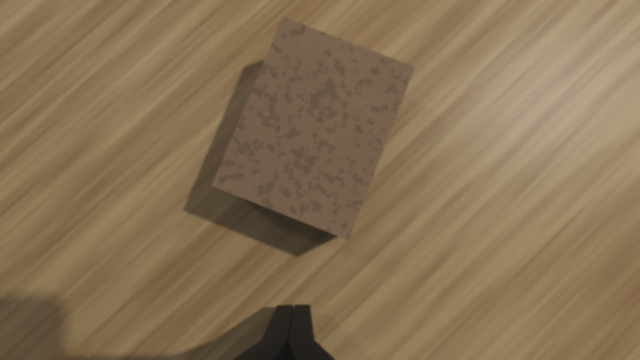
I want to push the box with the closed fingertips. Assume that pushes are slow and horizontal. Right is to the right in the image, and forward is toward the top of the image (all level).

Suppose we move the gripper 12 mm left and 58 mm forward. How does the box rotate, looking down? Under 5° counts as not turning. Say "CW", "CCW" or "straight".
CW
